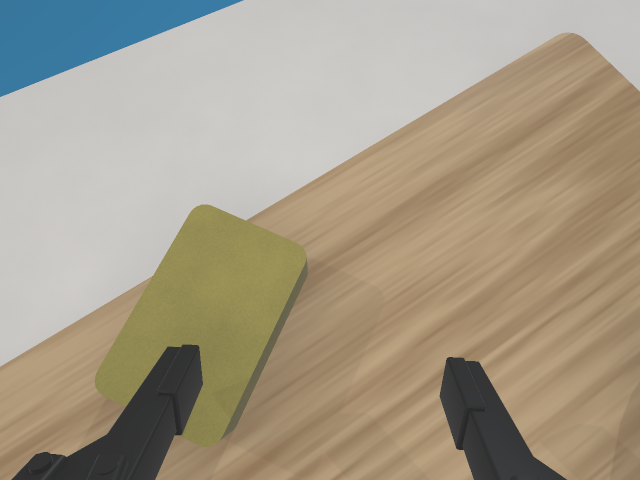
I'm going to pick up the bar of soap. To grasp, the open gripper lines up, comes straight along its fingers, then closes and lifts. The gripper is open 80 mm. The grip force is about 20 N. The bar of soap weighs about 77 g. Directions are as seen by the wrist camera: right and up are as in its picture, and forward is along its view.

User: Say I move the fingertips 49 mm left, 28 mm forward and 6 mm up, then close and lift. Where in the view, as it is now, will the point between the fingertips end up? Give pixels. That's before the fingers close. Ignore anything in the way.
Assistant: (199, 333)

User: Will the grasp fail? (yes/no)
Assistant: no
